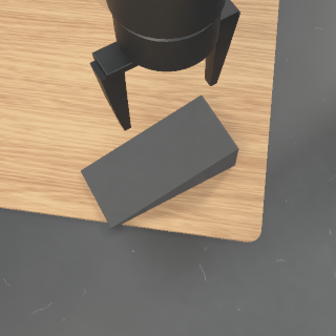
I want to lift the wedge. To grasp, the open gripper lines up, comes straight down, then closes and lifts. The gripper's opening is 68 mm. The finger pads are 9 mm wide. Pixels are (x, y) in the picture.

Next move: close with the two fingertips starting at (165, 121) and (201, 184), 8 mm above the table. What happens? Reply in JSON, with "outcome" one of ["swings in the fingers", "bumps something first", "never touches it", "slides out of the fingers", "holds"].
{"outcome": "holds"}
